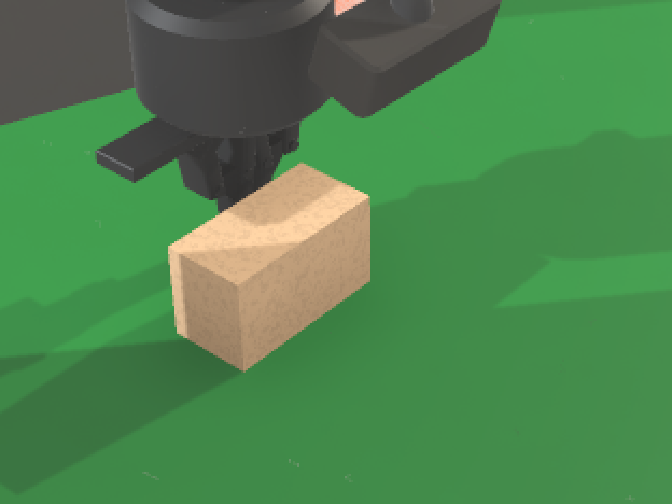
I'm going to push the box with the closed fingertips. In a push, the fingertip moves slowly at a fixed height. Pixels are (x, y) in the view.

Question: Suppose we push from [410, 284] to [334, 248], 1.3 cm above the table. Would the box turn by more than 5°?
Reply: Yes
